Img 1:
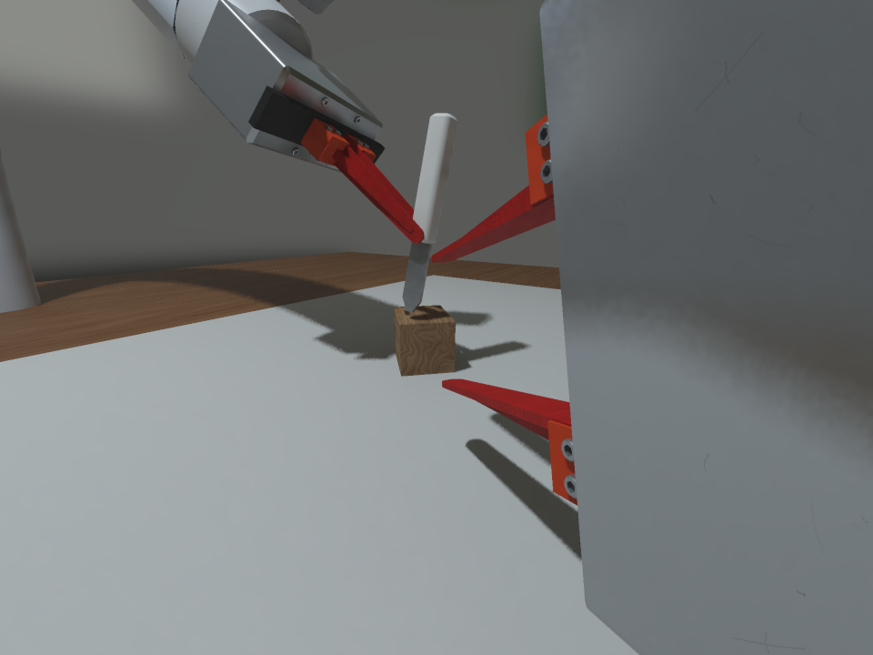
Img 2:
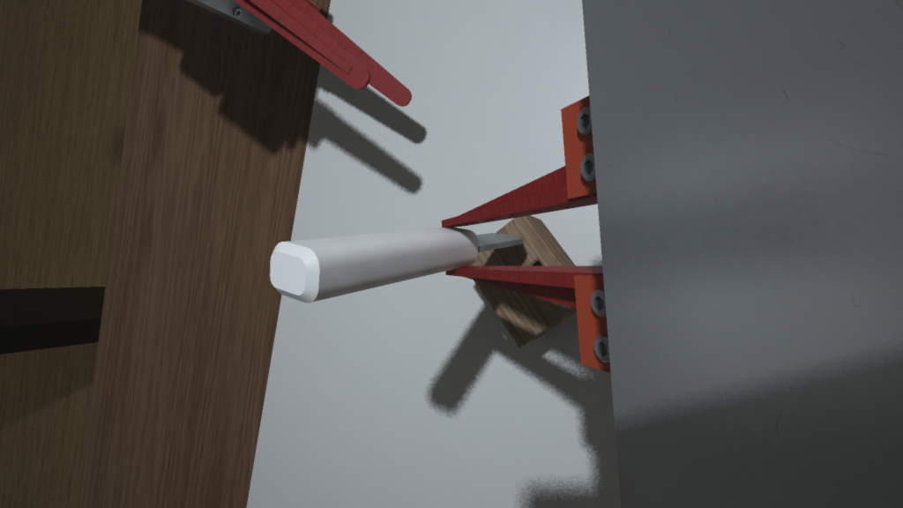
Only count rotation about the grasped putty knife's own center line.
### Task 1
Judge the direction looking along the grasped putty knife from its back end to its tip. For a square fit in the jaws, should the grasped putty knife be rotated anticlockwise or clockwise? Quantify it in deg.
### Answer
anticlockwise, 14.0°
